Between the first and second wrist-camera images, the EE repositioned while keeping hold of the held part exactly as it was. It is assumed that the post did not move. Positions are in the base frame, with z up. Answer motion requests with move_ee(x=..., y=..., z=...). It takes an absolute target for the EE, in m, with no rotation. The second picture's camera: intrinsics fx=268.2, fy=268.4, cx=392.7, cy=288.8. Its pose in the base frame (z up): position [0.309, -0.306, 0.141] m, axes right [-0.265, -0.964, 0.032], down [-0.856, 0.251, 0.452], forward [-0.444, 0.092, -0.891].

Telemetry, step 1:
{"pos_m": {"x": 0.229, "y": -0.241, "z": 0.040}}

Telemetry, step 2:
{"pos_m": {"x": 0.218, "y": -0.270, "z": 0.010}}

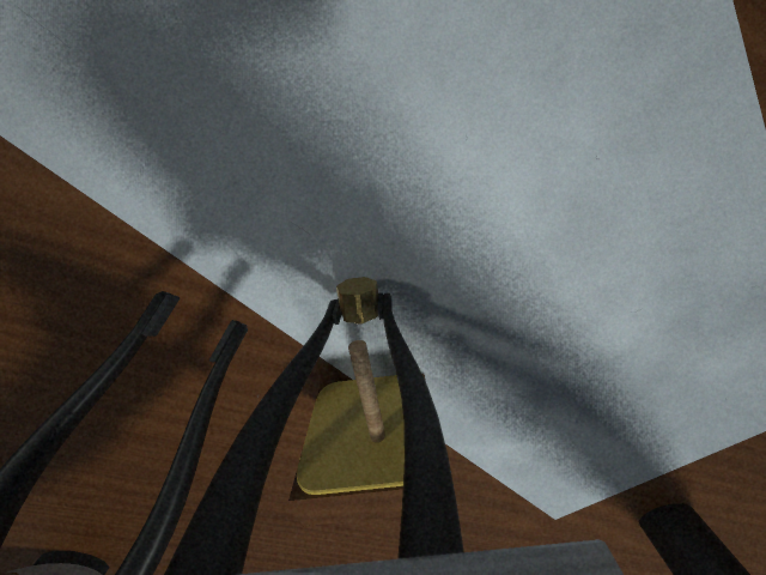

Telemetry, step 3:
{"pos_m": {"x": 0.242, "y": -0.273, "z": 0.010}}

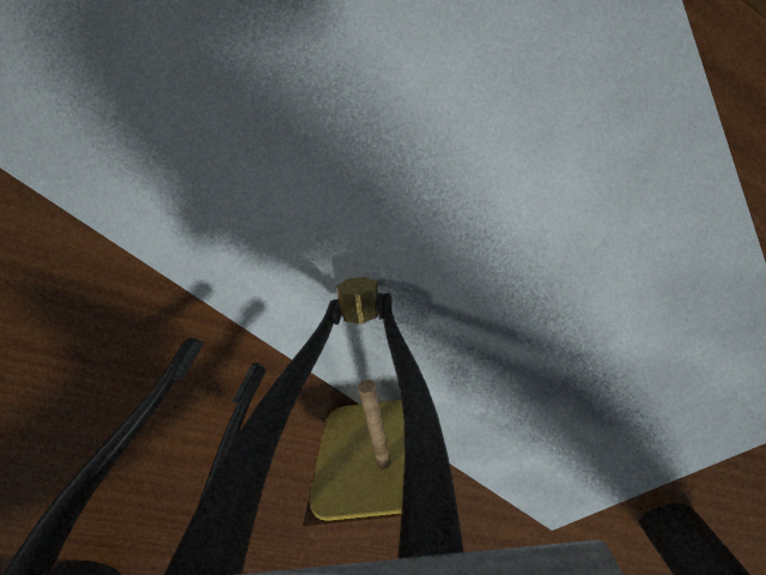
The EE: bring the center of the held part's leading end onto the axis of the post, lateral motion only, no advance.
move_ee(x=0.242, y=-0.273, z=0.036)
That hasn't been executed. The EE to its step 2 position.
move_ee(x=0.218, y=-0.270, z=0.010)
